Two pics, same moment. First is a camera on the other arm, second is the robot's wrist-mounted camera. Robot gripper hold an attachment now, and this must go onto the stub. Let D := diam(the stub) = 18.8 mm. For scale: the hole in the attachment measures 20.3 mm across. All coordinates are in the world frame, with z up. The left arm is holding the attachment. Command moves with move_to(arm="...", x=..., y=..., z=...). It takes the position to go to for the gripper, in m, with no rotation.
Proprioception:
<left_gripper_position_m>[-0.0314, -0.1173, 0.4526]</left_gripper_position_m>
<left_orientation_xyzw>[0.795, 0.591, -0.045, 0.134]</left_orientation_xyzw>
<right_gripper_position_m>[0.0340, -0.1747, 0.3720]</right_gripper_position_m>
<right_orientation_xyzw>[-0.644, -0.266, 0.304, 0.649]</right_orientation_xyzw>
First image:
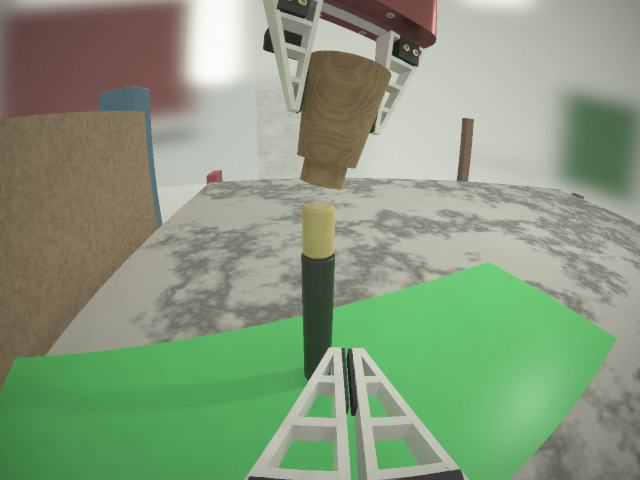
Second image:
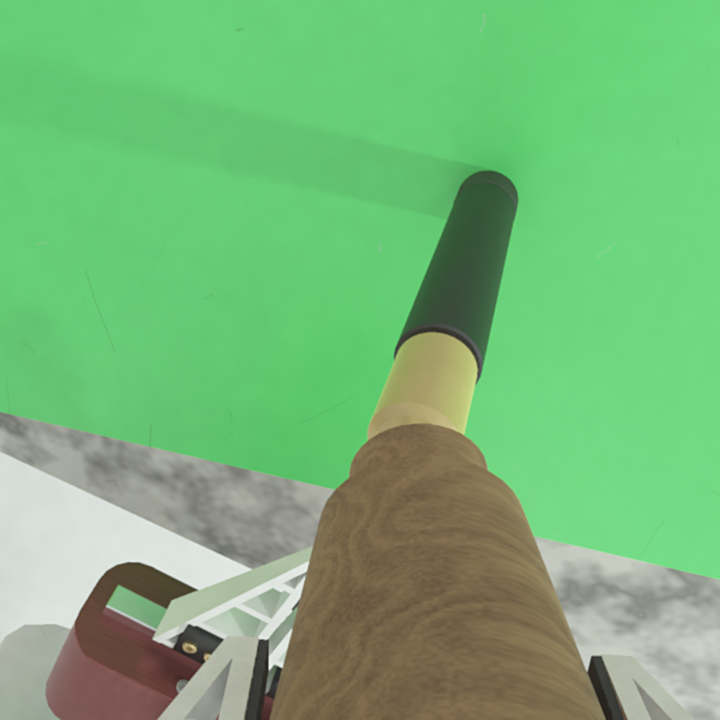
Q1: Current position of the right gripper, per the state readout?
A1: [0.0340, -0.1747, 0.3720]
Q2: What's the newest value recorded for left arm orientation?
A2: [0.795, 0.591, -0.045, 0.134]
